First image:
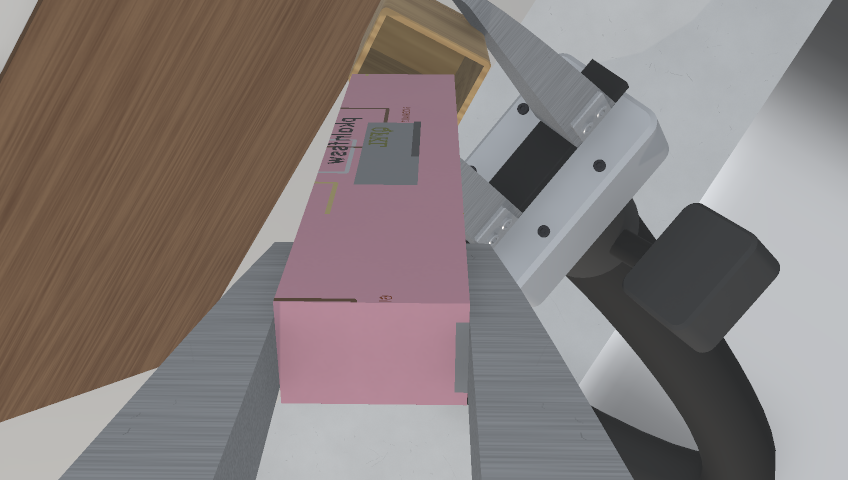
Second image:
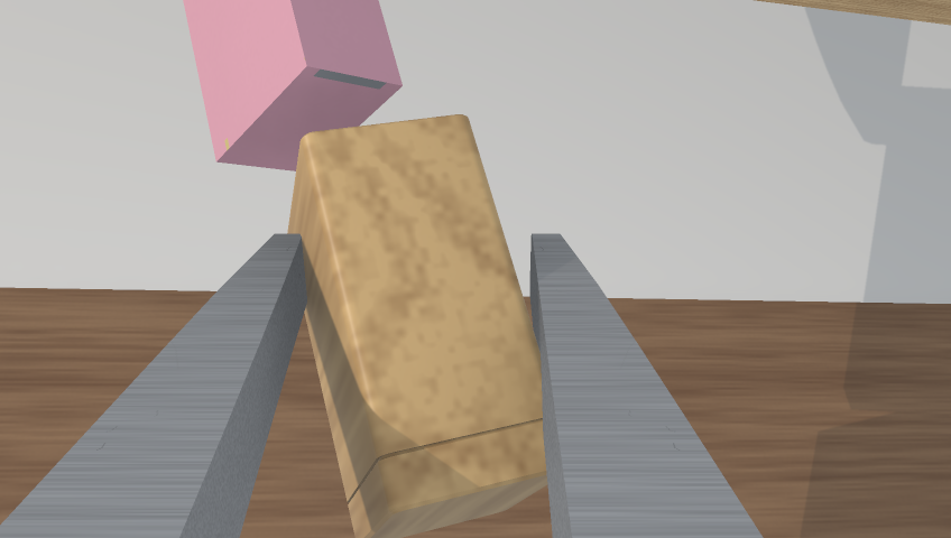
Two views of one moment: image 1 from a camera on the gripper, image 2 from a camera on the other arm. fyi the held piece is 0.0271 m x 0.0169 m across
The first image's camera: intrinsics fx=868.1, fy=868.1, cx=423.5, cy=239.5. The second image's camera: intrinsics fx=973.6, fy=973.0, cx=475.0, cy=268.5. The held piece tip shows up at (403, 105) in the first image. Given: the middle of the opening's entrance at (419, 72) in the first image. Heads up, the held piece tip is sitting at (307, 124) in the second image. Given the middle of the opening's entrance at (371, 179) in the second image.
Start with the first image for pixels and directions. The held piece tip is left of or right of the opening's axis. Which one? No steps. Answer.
Left
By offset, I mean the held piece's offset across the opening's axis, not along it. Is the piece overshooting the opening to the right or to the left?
left
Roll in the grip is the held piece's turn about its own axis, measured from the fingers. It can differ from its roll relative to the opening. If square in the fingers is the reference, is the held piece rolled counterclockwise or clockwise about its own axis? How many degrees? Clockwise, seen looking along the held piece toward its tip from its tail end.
0 degrees
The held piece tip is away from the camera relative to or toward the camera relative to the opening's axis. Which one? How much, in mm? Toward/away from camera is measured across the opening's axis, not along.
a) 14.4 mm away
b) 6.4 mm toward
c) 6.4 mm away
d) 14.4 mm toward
c
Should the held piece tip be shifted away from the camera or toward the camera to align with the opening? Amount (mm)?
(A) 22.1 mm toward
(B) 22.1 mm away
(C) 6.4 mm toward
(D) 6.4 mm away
C
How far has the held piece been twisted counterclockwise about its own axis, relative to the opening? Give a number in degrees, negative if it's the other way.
+27
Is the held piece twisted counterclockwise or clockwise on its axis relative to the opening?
Counterclockwise
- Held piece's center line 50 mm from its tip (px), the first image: (395, 171)
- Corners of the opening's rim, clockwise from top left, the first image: (386, 15), (484, 66), (450, 127), (354, 79)
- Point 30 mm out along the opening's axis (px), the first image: (416, 103)
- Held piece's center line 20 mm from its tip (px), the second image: (281, 16)
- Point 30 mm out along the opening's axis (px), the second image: (327, 14)
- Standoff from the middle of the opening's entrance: 11.0 mm
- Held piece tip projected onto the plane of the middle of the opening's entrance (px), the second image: (323, 188)
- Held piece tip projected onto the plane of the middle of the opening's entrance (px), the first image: (404, 93)
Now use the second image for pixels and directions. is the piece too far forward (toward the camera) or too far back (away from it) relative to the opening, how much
too far forward, 0.8 mm
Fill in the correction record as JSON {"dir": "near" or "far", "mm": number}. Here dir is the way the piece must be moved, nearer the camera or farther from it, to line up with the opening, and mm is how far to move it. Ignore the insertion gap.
{"dir": "far", "mm": 0.8}
